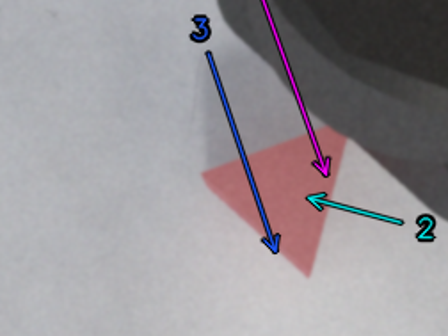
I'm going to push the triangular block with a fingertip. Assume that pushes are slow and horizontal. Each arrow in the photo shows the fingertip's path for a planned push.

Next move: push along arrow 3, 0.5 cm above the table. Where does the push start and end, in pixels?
From (208, 53) to (275, 251)

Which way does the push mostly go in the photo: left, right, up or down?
down

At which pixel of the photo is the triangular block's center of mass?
(287, 194)

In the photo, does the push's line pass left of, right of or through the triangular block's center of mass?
Left of it

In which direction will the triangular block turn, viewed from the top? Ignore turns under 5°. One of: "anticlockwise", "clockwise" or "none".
anticlockwise
